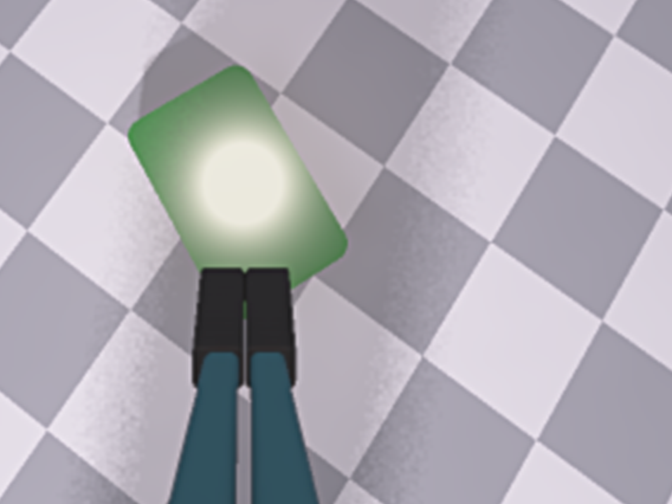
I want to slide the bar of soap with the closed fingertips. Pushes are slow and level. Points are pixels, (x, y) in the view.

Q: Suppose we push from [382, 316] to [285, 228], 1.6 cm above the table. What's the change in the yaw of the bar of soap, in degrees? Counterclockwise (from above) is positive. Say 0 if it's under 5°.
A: 0
